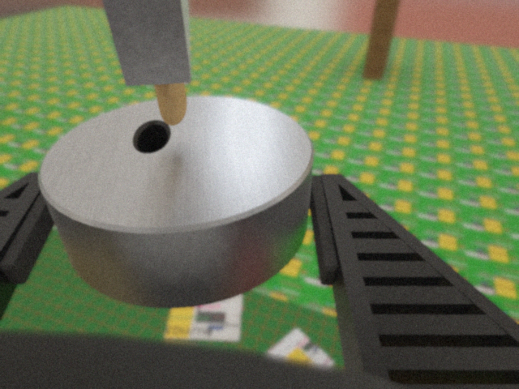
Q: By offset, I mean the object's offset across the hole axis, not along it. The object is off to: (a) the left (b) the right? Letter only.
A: b
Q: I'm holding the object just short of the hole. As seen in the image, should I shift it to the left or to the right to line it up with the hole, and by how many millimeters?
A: To the left, 4.7 mm
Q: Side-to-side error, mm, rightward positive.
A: 4.7 mm
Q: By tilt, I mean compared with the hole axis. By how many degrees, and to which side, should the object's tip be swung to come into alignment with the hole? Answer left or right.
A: 2.2 degrees, left
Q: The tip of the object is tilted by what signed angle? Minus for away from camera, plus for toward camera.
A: -13.3°
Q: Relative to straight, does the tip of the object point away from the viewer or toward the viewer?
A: away
